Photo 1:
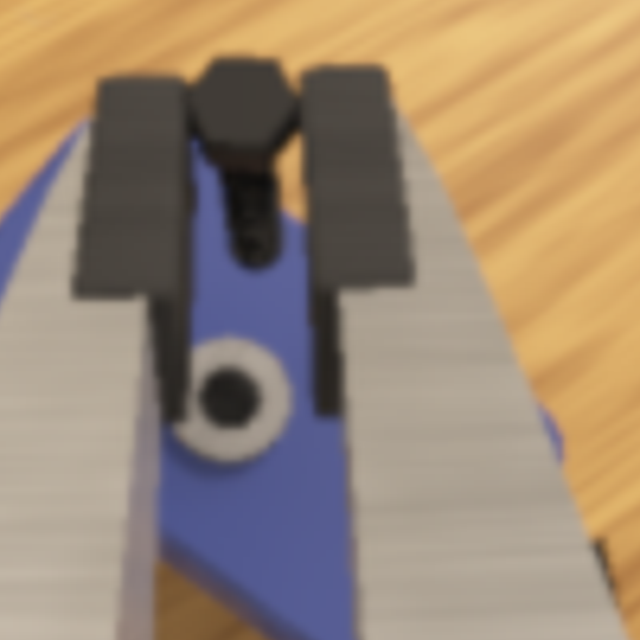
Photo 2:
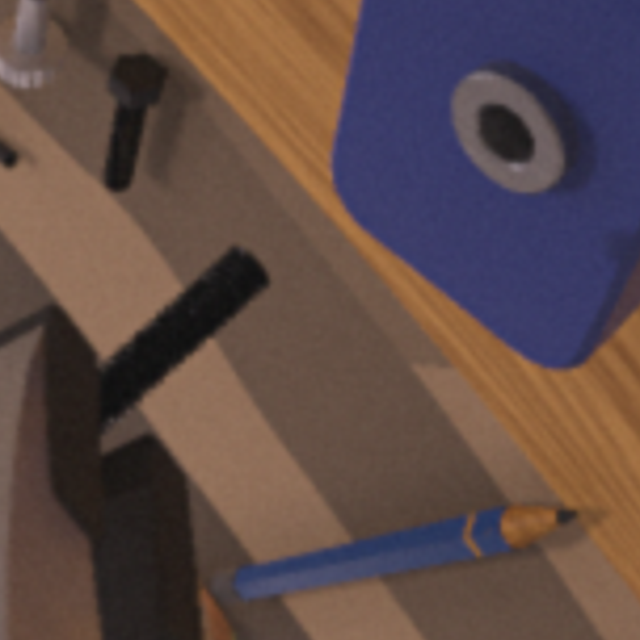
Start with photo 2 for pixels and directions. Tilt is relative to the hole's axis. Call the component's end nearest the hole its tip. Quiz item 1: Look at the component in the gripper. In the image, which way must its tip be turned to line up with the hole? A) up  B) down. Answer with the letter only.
B
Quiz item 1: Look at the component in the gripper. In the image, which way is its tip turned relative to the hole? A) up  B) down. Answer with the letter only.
A
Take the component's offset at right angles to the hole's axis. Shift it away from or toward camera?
Toward
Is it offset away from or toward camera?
Away
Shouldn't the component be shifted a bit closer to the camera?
Yes
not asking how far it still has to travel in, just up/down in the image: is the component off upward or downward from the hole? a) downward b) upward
b
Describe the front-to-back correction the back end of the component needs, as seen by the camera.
Leaning toward the camera
